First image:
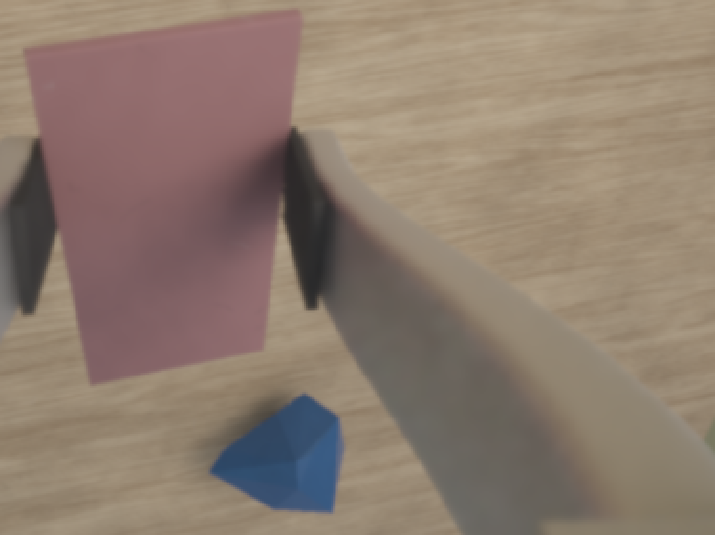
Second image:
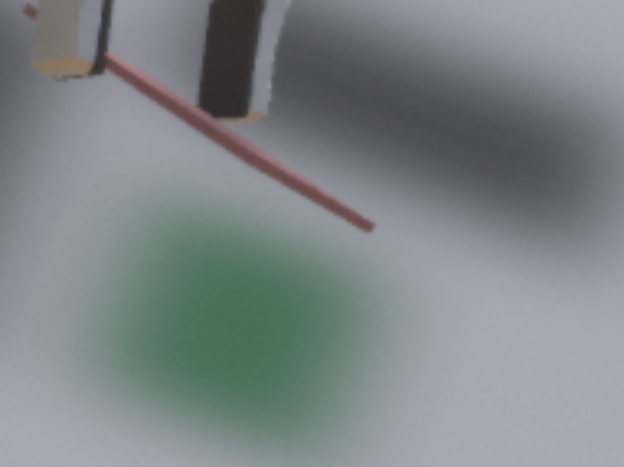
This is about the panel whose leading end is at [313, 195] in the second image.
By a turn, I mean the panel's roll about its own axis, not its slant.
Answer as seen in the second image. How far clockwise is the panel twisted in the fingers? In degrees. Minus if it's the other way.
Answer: 12

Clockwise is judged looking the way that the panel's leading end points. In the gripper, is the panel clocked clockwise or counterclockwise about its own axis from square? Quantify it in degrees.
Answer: Counterclockwise, 12 deg

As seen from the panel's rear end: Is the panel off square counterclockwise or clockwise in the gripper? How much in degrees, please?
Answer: Counterclockwise, 12 deg

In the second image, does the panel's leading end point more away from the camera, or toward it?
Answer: Toward

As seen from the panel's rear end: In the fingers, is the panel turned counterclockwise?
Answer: Yes
